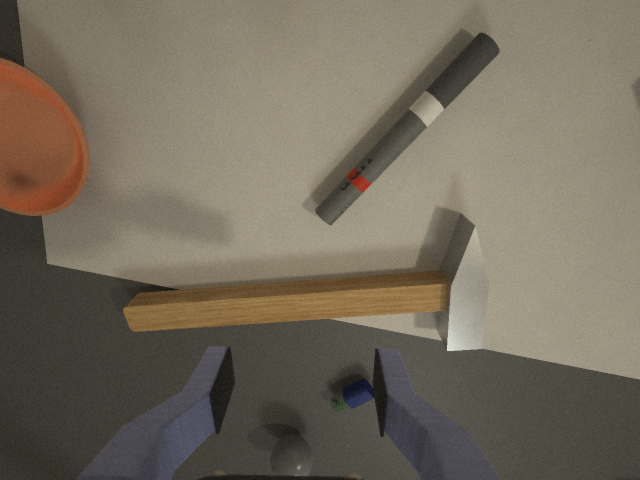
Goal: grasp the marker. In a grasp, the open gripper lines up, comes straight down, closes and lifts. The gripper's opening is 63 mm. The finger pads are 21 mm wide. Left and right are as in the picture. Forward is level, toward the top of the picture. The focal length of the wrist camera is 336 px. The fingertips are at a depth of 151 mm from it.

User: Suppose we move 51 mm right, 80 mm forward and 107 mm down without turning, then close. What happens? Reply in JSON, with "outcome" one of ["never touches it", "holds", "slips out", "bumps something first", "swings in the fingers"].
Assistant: {"outcome": "holds"}

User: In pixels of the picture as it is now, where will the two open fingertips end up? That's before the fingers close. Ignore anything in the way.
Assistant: [341, 148] and [439, 149]

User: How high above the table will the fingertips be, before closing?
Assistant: 6 mm

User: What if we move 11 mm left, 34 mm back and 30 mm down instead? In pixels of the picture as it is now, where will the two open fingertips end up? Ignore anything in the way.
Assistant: [233, 372] and [343, 373]

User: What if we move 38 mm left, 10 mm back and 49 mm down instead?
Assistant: [193, 316] and [298, 317]

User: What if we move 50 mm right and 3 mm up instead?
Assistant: [345, 371] and [490, 373]

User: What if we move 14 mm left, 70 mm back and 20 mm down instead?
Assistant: [229, 431] and [337, 433]

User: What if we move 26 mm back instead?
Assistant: [238, 407] and [369, 409]

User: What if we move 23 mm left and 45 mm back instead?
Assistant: [196, 433] and [321, 435]

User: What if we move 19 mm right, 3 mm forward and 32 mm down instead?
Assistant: [284, 315] and [402, 317]

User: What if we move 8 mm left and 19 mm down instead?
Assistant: [227, 337] and [353, 338]
